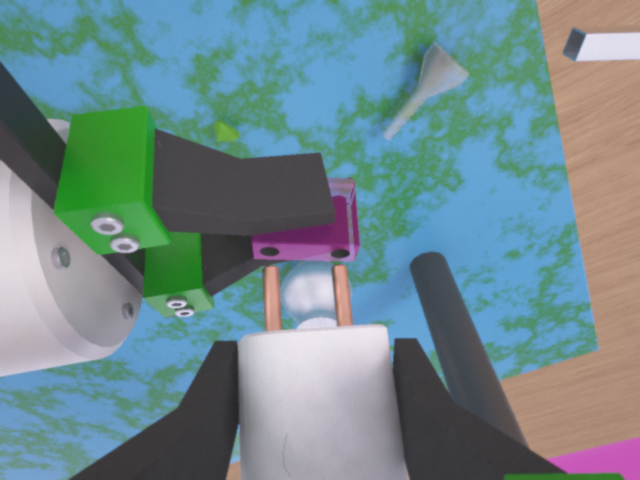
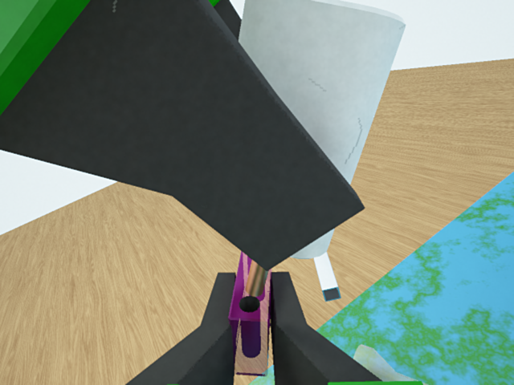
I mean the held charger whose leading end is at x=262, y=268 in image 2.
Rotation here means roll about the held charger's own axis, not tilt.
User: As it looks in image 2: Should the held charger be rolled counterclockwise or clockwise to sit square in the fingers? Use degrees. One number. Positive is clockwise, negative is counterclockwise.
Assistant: -16

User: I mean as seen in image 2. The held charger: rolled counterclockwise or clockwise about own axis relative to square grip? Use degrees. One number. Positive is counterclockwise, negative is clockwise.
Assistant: -16

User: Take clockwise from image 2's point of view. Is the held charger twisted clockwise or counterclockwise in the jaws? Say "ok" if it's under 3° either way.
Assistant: Clockwise

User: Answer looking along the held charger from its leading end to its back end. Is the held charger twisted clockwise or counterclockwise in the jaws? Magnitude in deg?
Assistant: Counterclockwise, 16°
